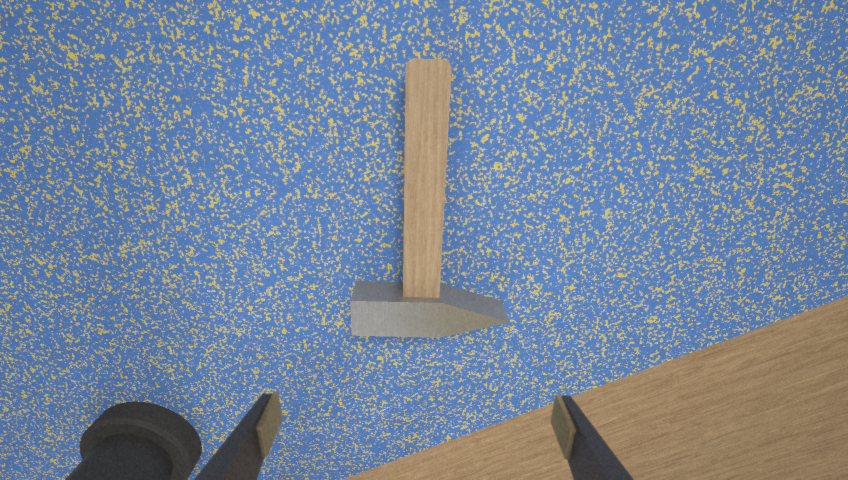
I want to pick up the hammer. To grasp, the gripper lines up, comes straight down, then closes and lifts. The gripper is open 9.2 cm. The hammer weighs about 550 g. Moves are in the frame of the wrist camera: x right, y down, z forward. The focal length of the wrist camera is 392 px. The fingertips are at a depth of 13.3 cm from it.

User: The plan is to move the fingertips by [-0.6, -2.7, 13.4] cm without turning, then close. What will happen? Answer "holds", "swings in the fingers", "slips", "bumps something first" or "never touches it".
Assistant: holds

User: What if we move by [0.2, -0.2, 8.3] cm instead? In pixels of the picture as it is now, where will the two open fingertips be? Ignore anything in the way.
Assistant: [340, 338] and [507, 340]

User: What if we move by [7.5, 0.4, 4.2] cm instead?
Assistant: [483, 374] and [688, 376]

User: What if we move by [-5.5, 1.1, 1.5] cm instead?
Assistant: [149, 417] and [393, 419]
